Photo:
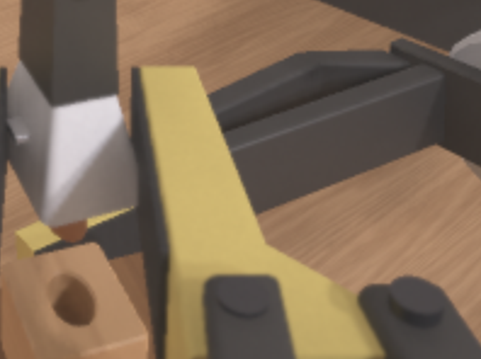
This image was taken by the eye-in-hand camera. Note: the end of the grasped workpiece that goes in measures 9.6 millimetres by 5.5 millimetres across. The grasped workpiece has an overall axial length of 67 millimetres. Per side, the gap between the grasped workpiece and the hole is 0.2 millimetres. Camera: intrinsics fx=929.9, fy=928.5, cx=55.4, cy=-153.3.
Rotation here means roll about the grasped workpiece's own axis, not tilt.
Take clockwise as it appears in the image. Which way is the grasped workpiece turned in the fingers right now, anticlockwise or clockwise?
anticlockwise
